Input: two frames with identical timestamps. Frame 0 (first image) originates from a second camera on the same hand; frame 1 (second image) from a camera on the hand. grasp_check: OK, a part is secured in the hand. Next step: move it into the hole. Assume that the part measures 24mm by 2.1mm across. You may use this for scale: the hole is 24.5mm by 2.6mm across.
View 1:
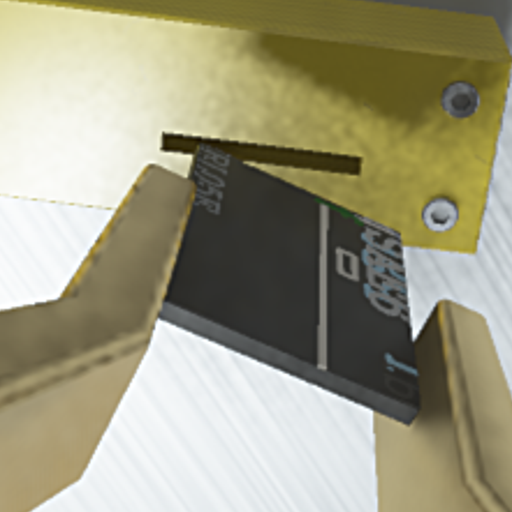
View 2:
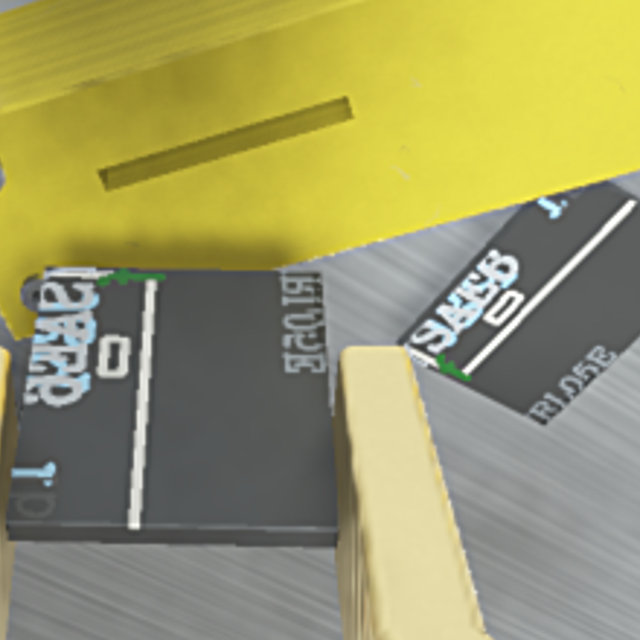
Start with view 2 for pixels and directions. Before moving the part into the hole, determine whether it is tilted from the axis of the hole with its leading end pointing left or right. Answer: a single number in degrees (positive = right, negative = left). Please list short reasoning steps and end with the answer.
Leading end at (183, 277)
30 mm back along its center line: (172, 517)
If it were straight, that would be at (182, 526)
The difference has a component of 9.5 px left
At about 13.64 px/mm, that's 9.5 / 13.64 = 0.7 mm
Its tail end leans asin(0.7 / 30) = 1° that way, so its leading end points right
Final answer: 1

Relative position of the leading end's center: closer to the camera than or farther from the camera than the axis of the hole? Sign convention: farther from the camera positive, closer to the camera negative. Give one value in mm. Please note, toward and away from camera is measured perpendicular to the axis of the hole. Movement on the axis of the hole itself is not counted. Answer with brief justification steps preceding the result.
View 2: leading end at (183, 277), hole at (223, 145)
View 1: leading end at (297, 195), hole at (261, 153)
Let g be the gap along the axis, d the offset away from view 2's camera, and s the offset to the right in view 2
s ≈ -3.8 mm
In view 2 it looks 11.2 mm out along the axis: 0.53 g + 0.85 d + 0.02 s = 11.2
In view 1 it looks 3.7 mm out along the axis: 0.37 g - 0.89 d - 0.24 s = 3.7
Solving: g = 15.8 mm, d = 3.4 mm
Final answer: 3.4

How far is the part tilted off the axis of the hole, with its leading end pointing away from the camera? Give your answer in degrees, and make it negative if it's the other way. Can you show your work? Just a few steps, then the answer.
If it were straight, the part would be seen about 37° from end-on
It's seen about 35° from end-on
Its tail end leans 37 - 35 = 2° closer to the camera, so its leading end points farther from the camera
Final answer: 2

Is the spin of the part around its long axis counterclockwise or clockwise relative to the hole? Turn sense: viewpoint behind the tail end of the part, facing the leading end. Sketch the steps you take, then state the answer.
Across its leading end, its midline runs from (46, 275) to (320, 280)
Matched to the hole, that would run from (56, 311) to (315, 242)
So it's rolled about 19° clockwise
Final answer: Clockwise

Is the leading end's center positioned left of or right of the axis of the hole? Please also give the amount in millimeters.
Left, 3.8 mm

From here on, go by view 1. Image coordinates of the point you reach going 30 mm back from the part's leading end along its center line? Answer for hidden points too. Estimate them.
(288, 350)

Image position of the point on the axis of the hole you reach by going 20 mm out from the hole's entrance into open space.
(249, 224)

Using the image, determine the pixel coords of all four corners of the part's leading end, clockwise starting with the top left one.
(200, 141), (400, 231), (391, 246), (192, 157)

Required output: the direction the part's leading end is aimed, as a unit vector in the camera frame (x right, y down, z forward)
[0.02, -0.36, 0.93]

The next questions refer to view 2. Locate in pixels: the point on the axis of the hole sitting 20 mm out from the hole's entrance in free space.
(227, 275)

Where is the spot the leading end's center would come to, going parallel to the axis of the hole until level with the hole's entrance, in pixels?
(183, 177)

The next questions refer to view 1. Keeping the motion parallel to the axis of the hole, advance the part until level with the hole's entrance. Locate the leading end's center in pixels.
(301, 142)

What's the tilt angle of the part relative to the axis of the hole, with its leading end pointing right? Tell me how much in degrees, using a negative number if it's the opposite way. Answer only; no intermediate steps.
-1

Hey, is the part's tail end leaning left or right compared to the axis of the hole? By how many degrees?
Right, 1°
